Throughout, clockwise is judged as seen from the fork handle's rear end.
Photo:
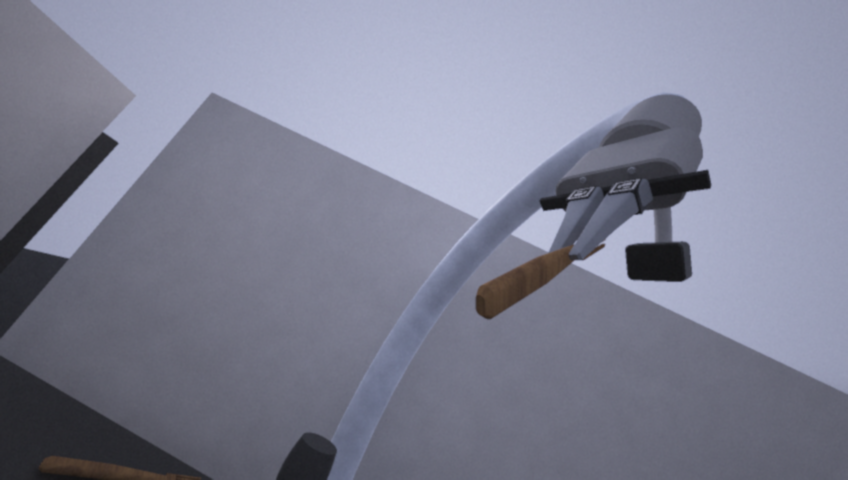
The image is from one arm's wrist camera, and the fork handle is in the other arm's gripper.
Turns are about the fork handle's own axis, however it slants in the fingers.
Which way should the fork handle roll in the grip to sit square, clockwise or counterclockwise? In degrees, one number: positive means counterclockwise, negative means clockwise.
-13

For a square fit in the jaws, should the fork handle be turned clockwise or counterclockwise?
clockwise
